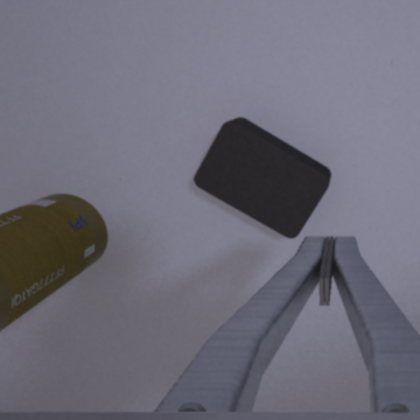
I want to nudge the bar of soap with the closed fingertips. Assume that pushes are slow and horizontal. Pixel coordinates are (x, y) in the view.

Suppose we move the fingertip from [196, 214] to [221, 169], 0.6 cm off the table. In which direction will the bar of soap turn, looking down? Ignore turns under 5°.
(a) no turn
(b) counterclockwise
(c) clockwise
c
